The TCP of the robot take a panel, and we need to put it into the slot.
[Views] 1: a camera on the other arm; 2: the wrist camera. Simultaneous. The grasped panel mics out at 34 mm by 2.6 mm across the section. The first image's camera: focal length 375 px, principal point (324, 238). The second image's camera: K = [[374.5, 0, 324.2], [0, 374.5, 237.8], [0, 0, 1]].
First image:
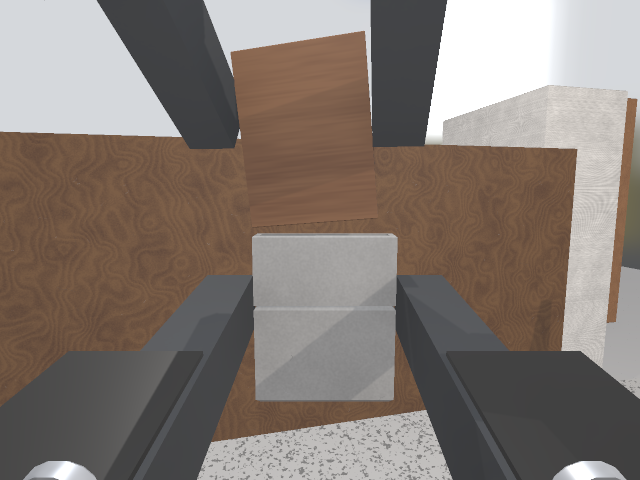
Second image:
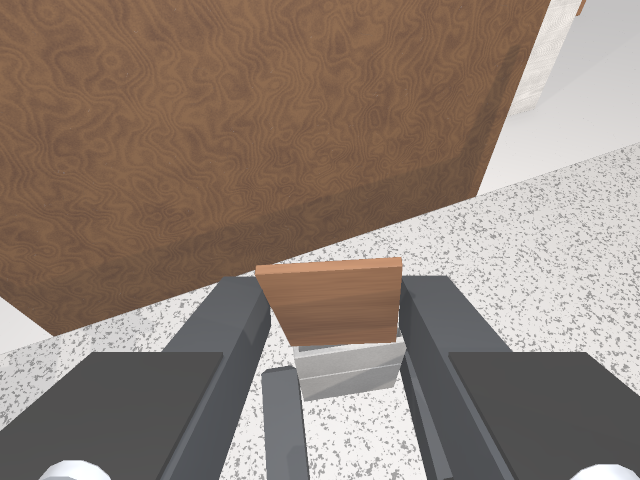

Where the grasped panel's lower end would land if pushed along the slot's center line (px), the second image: (342, 345)
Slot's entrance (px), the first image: (324, 234)
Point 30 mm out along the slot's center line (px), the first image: (324, 121)
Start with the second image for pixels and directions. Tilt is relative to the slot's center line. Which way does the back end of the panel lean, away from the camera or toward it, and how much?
Toward the camera, 3 degrees.
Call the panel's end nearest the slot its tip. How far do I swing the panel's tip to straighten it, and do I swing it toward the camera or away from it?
3°, toward the camera
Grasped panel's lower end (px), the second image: (342, 340)
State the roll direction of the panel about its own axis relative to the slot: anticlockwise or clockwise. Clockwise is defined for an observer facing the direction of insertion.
Clockwise
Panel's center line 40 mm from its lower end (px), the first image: (298, 64)
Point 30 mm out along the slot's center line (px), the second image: (352, 291)
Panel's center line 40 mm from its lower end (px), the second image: (329, 277)
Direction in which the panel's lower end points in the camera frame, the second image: [0.12, 0.60, 0.79]
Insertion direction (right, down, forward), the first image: [0.00, 0.99, 0.12]
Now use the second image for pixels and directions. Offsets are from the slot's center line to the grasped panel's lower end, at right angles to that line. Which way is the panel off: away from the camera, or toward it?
toward
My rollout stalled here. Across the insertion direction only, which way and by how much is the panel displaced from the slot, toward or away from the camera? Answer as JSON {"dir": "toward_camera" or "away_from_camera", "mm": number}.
{"dir": "toward_camera", "mm": 2}
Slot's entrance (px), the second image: (349, 339)
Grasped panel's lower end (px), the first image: (314, 222)
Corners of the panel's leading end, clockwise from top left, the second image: (291, 339), (395, 334), (395, 342), (290, 346)
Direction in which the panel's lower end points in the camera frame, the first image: [0.09, 0.98, 0.16]
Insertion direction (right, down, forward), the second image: [0.03, 0.64, 0.77]
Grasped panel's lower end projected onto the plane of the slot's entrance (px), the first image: (314, 235)
